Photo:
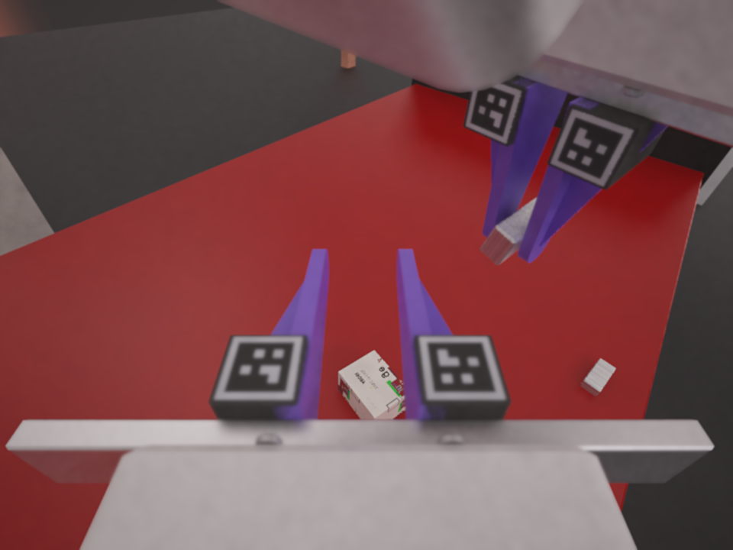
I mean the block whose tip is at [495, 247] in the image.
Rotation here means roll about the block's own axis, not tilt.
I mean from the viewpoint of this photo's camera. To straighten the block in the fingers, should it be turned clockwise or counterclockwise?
counterclockwise
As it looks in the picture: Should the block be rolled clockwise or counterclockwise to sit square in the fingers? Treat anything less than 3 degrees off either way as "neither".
counterclockwise
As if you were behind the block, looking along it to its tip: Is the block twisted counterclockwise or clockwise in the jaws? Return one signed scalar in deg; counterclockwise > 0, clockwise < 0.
14
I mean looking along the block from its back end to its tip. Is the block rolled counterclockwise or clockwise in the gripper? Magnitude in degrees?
counterclockwise, 14 degrees
